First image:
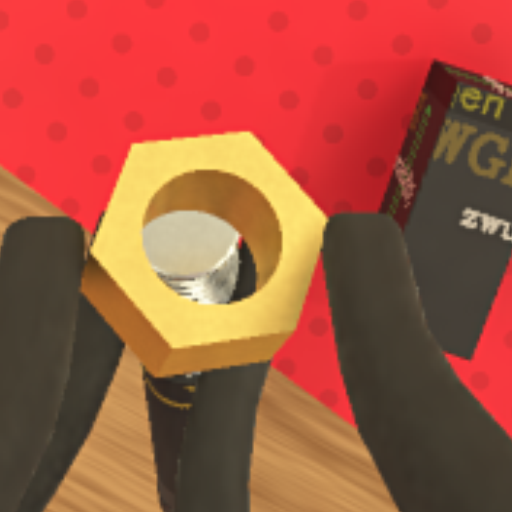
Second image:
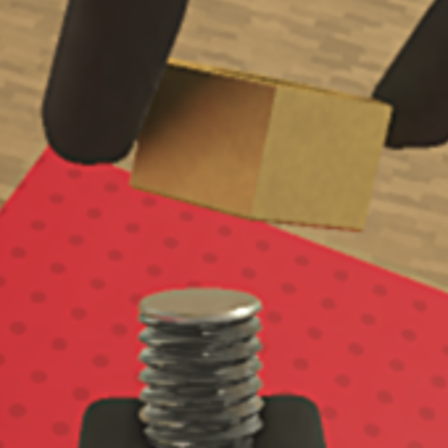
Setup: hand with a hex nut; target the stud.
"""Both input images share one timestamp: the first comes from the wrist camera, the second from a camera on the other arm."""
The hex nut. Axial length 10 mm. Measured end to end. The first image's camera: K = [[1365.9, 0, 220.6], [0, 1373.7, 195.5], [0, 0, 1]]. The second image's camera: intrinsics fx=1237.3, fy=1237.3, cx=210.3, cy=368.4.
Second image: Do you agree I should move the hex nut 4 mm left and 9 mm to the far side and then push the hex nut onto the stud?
Not yet. Swing the hex nut's rear end 11.8° left, pivoting on its leading end. Then make that move, and guide it straight on.
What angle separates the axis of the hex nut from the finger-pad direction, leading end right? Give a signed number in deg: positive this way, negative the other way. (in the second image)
-11.2
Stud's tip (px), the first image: (184, 226)
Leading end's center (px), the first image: (191, 273)
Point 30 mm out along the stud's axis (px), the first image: (178, 80)
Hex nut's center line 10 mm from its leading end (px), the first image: (212, 236)
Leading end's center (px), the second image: (243, 201)
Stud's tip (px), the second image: (199, 300)
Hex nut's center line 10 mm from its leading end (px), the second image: (267, 82)
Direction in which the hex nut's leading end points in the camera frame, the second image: [-0.19, 0.95, 0.26]
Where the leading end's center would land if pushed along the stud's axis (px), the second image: (244, 322)
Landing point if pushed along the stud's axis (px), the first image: (193, 313)
